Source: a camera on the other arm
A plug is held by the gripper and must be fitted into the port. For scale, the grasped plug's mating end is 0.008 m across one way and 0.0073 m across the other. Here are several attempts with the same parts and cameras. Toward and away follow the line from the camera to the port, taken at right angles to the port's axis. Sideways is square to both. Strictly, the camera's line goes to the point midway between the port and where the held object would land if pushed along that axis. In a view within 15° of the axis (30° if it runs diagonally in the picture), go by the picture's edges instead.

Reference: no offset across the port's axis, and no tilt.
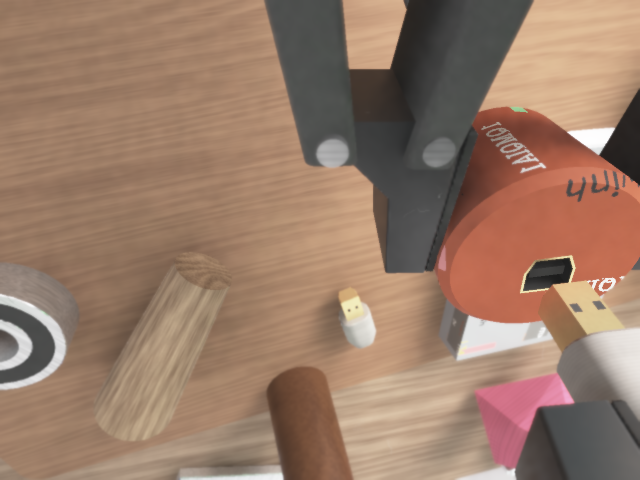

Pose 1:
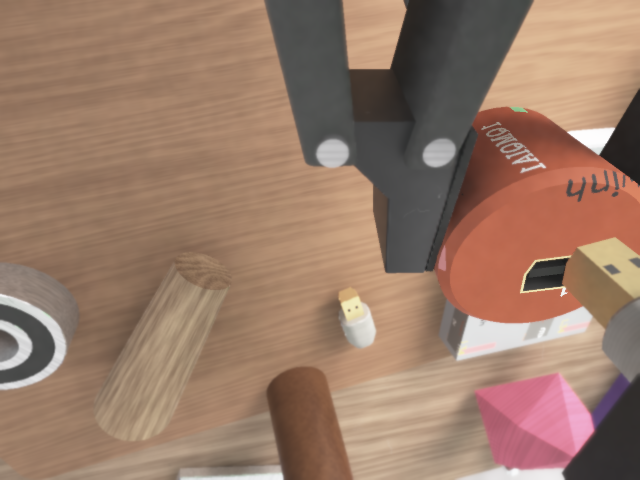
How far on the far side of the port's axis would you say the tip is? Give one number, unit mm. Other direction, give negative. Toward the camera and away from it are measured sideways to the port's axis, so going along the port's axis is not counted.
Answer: -10
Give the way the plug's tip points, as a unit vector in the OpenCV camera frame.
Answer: [-0.12, -0.58, 0.80]
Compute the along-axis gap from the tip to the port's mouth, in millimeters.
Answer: 9

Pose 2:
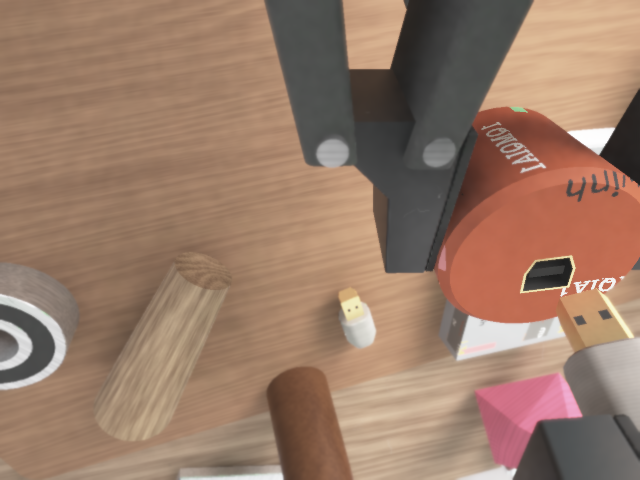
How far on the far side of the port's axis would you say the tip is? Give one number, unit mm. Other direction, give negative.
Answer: +2
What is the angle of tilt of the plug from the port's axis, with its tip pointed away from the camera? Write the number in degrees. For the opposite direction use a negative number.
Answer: +6
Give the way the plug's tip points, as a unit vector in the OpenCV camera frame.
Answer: [0.12, -0.60, 0.79]
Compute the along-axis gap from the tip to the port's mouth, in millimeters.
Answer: 8

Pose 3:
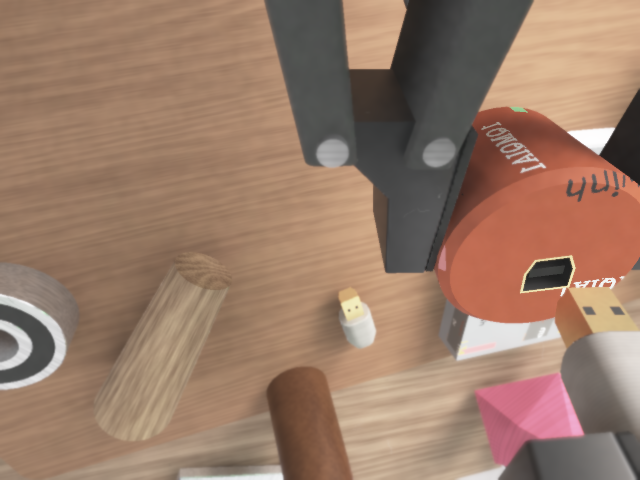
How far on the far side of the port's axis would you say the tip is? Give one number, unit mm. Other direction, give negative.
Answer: -3
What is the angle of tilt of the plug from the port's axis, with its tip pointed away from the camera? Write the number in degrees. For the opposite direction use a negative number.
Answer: +12
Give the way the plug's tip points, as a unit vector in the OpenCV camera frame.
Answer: [0.20, -0.52, 0.83]
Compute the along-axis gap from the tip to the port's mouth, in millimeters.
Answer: 11

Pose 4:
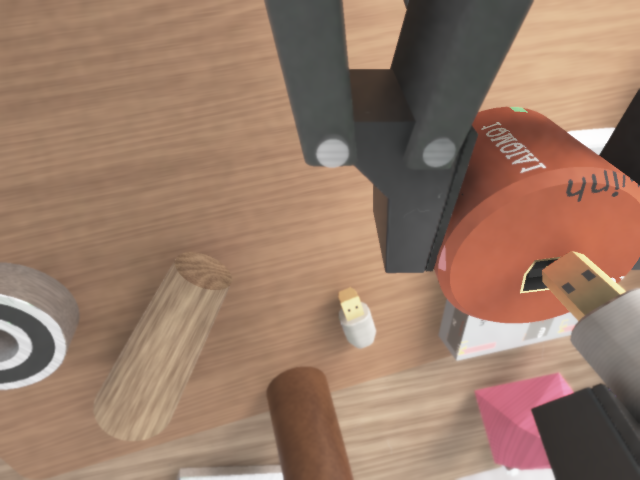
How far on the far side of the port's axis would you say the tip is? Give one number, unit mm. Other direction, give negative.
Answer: -3
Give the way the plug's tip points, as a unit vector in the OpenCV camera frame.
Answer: [-0.14, -0.59, 0.80]
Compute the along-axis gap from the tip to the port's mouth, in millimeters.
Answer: 3

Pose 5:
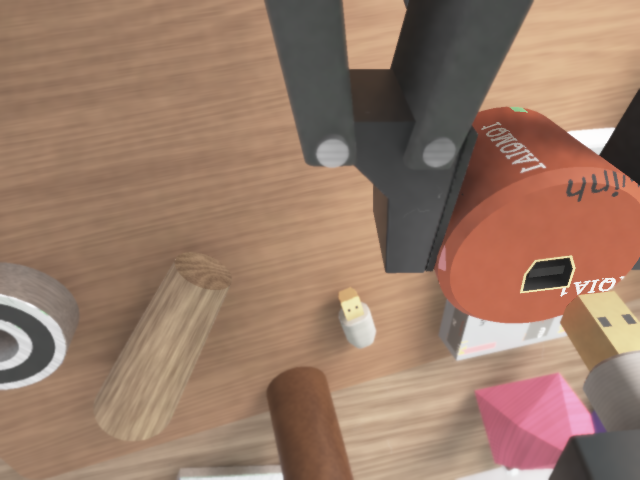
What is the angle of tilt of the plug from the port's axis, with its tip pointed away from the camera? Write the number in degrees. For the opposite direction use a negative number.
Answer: -3
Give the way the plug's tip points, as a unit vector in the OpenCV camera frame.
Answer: [-0.02, -0.66, 0.75]
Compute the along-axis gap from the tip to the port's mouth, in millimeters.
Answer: 9

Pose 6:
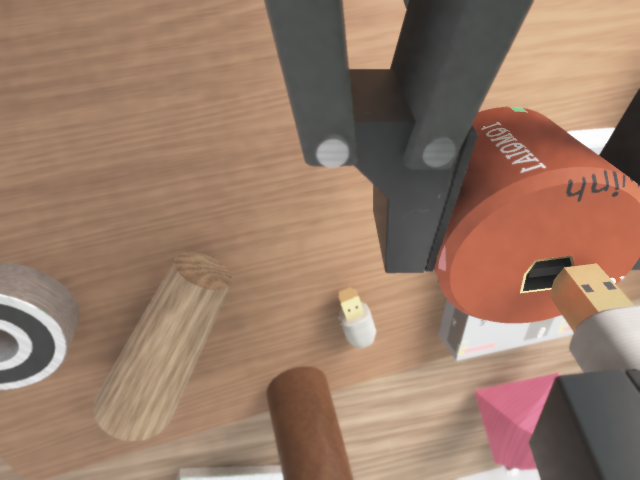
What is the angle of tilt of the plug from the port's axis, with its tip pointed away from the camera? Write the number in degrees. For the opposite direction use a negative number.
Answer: 0
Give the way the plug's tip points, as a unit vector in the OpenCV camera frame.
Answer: [-0.01, -0.61, 0.79]
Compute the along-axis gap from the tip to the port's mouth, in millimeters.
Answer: 2

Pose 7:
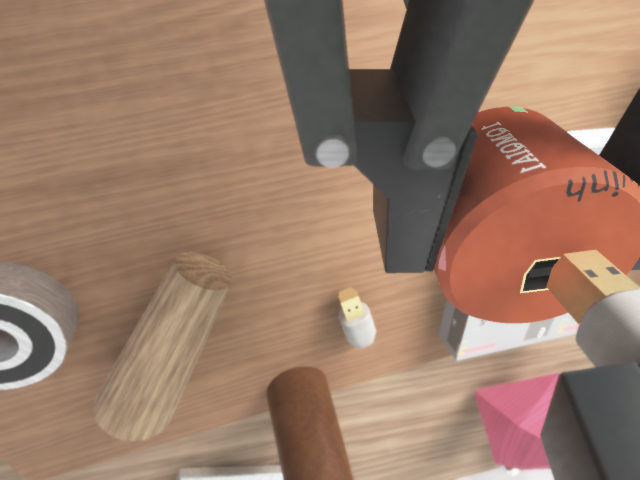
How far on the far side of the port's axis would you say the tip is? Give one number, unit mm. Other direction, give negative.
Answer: -3
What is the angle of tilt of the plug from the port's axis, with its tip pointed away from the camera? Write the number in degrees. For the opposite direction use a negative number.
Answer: 0
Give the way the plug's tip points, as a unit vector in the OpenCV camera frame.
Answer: [-0.07, -0.56, 0.82]
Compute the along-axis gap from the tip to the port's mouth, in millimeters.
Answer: 3
